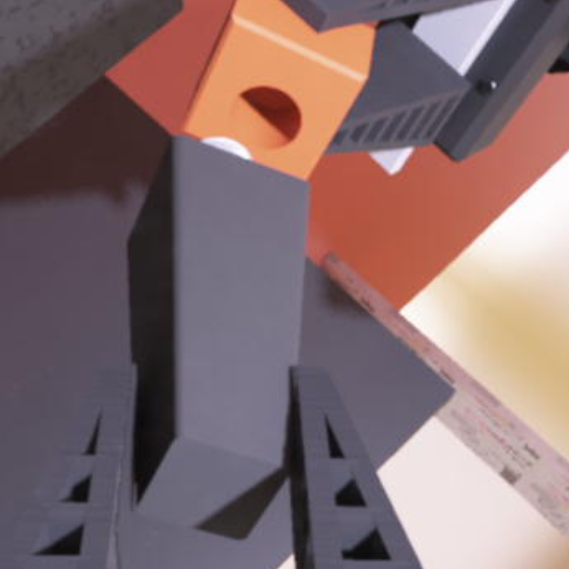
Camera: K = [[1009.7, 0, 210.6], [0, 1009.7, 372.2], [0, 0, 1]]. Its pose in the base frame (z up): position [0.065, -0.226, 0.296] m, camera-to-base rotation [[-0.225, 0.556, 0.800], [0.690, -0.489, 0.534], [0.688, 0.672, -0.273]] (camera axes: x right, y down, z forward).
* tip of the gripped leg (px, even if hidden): [216, 169]
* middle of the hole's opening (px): [265, 118]
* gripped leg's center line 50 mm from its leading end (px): [214, 321]
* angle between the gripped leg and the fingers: 0.0 deg
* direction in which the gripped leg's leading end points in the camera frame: [0.01, -0.67, 0.74]
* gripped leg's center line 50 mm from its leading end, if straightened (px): [166, 336]
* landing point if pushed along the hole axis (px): [239, 94]
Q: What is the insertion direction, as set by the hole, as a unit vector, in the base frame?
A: [0.09, 0.83, -0.54]
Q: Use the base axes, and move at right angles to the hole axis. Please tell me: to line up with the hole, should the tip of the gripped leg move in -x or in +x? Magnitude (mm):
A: +x, 3.8 mm
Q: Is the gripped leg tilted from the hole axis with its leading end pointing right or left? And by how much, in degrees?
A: left, 8.5 deg
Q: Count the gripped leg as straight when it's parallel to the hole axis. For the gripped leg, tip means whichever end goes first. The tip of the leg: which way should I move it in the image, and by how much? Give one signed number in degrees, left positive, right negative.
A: -8.5°
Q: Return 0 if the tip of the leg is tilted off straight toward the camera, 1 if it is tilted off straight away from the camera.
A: 1
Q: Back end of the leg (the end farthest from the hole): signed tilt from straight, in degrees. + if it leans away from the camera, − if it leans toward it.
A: -6.9°
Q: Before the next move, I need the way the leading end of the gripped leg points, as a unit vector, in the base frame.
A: [0.22, 0.73, -0.65]
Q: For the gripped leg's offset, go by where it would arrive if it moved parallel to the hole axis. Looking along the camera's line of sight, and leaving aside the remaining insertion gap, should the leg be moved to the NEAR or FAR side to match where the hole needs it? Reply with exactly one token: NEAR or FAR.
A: FAR
